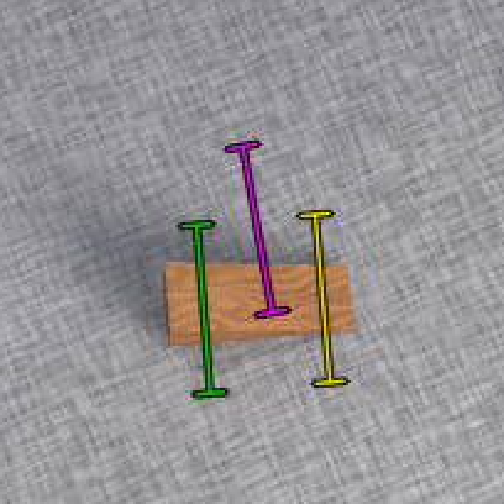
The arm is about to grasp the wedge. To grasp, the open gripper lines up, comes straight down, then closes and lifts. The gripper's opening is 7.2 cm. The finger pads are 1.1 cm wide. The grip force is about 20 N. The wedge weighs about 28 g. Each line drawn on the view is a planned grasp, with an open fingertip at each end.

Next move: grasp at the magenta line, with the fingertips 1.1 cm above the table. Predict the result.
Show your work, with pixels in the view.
Open fingertips: [242, 146] and [272, 312]
Way in: a finger hits the wedge at [260, 312].
Answer: A finger hits the wedge on the way in.
